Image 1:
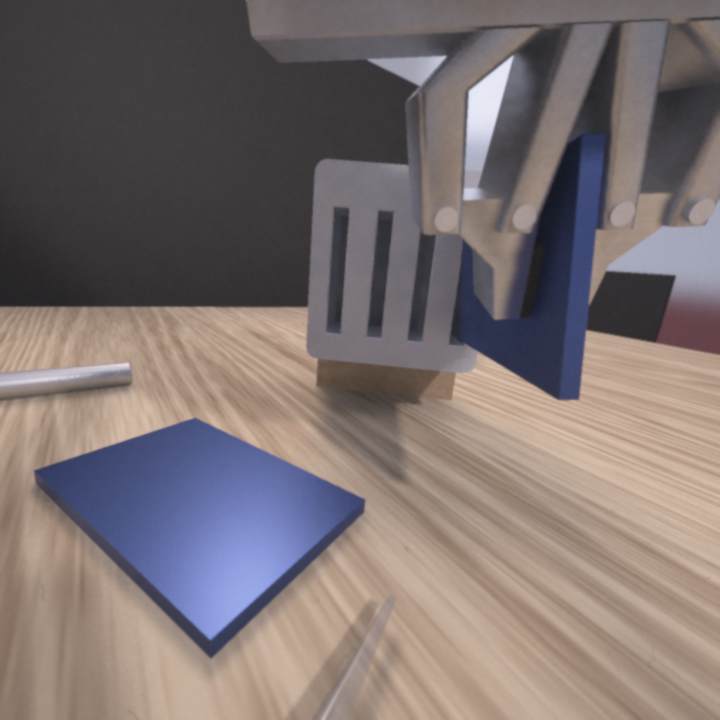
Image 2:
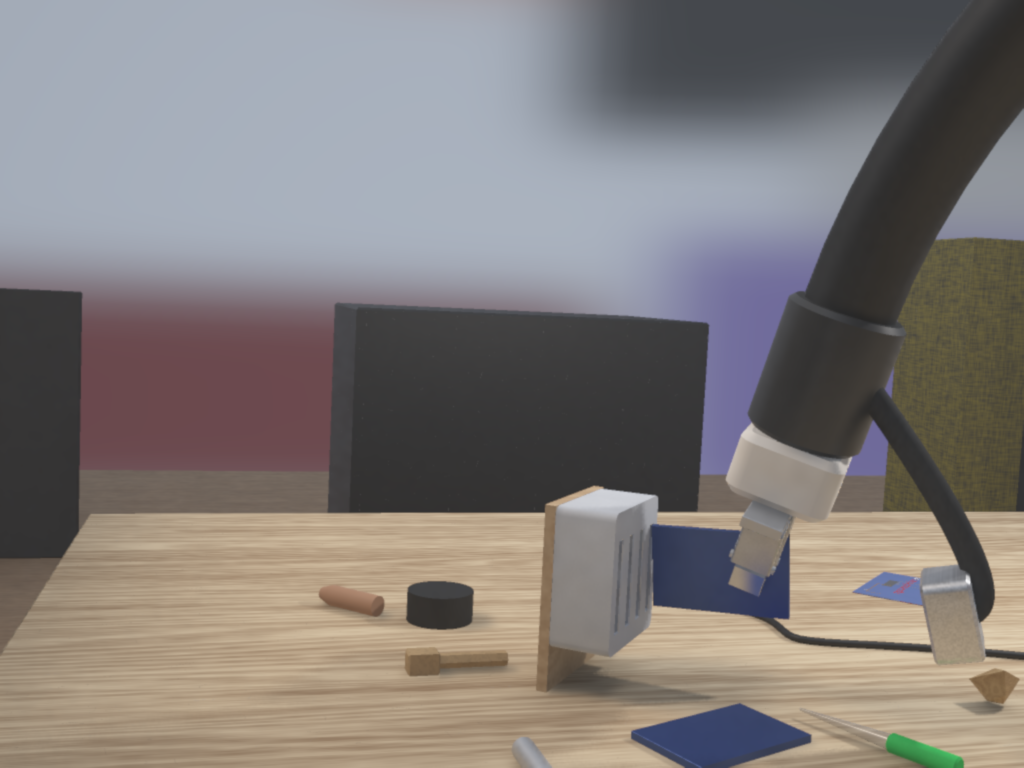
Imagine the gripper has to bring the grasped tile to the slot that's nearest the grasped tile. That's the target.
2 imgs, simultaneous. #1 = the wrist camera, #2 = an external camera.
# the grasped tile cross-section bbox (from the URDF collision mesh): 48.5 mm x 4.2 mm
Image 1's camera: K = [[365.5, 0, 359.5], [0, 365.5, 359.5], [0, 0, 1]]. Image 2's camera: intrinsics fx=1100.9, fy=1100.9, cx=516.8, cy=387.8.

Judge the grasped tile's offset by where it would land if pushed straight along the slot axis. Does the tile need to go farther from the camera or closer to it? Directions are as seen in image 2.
Farther from the camera, by 1.1 mm.
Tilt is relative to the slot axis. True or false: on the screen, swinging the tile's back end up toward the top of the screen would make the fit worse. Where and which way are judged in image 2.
True
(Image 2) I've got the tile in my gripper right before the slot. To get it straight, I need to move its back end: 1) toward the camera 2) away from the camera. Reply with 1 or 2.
1
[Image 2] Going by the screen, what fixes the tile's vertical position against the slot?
Bring it lower
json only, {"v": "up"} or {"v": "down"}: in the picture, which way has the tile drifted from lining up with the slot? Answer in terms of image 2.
{"v": "up"}
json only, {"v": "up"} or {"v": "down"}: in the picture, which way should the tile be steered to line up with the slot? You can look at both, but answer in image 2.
{"v": "down"}
